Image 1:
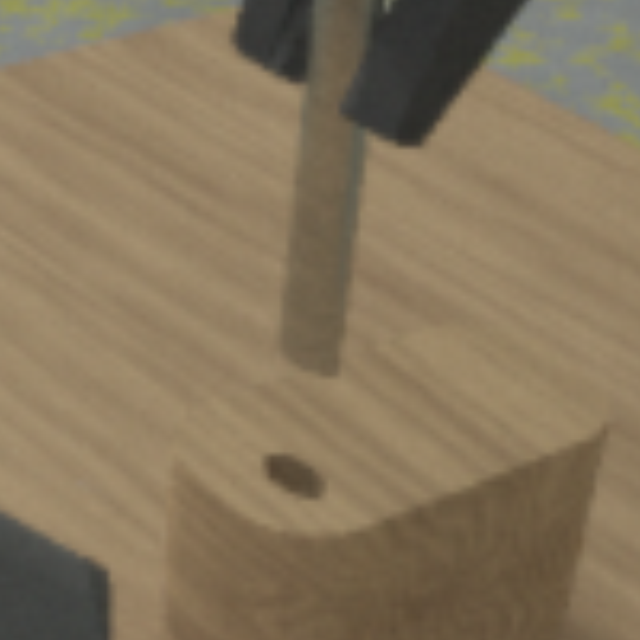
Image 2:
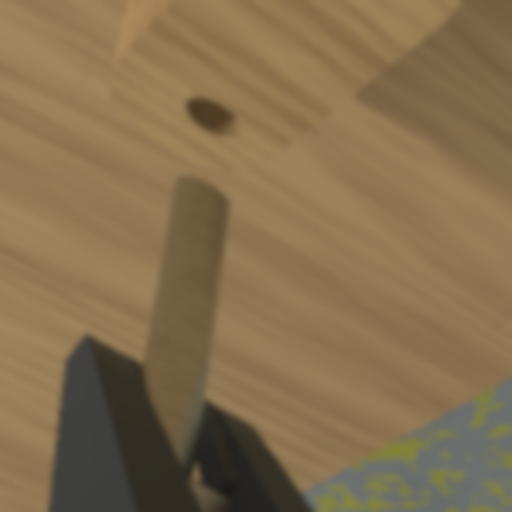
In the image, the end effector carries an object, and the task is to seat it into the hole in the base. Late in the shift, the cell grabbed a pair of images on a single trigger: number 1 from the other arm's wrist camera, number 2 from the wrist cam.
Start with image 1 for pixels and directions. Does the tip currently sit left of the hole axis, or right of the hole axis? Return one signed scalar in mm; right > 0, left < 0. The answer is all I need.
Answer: 0.0

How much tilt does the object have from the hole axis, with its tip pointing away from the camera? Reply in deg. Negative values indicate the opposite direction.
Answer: 0
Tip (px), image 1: (308, 356)
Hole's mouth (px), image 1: (294, 475)
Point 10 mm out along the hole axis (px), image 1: (302, 401)
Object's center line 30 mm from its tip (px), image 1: (336, 106)
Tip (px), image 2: (202, 194)
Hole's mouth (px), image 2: (213, 117)
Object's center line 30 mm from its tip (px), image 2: (175, 371)
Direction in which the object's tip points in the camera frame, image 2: [0.22, -0.78, 0.59]
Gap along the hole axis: 15.9 mm
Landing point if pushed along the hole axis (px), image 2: (213, 117)
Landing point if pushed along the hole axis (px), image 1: (294, 475)
